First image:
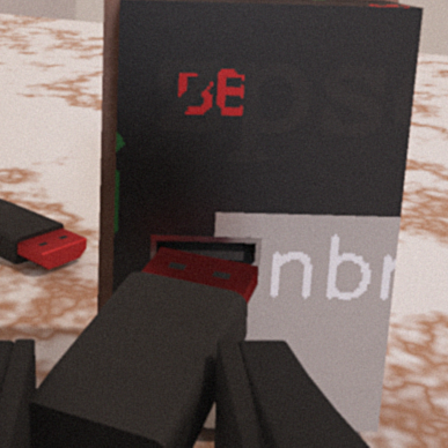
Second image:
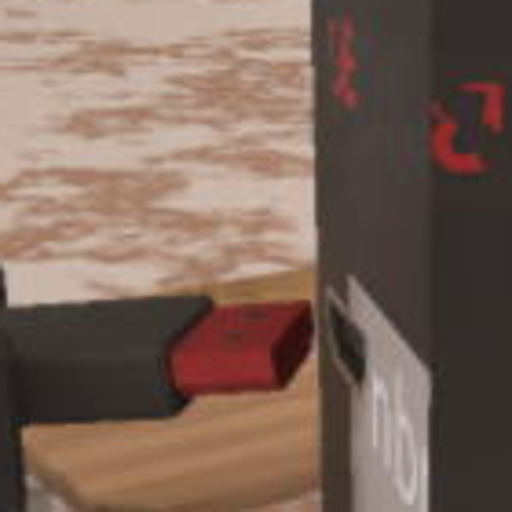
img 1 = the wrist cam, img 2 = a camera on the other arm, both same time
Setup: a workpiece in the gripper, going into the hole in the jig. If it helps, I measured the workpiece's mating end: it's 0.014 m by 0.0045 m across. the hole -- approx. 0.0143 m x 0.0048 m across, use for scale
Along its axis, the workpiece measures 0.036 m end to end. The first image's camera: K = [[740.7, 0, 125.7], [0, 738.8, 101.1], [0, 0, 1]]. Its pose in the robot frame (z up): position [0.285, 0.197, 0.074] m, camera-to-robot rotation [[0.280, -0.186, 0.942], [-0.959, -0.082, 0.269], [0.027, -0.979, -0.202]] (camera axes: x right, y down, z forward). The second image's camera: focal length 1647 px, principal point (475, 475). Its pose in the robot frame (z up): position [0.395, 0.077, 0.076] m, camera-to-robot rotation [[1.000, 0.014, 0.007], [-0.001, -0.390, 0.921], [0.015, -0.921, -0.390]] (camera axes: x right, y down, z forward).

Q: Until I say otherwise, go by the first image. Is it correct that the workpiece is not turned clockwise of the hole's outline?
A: Yes
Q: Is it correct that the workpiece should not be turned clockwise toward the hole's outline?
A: No
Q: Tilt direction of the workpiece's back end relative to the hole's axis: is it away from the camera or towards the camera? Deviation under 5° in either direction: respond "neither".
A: neither
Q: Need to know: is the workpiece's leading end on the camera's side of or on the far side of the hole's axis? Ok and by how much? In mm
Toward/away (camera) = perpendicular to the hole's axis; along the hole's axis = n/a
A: 0 mm
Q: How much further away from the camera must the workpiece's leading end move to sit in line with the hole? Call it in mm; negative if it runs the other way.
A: 0
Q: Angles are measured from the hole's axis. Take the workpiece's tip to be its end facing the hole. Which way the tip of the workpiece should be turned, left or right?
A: It should be turned to the left.
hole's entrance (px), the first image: (205, 257)
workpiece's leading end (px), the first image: (209, 269)
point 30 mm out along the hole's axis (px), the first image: (235, 373)
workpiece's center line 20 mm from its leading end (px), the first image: (154, 354)
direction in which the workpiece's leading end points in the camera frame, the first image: [0.41, -0.29, 0.87]
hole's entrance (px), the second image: (347, 344)
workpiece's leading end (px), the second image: (296, 347)
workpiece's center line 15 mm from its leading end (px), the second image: (131, 357)
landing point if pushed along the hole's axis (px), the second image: (347, 343)
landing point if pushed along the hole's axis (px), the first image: (205, 256)
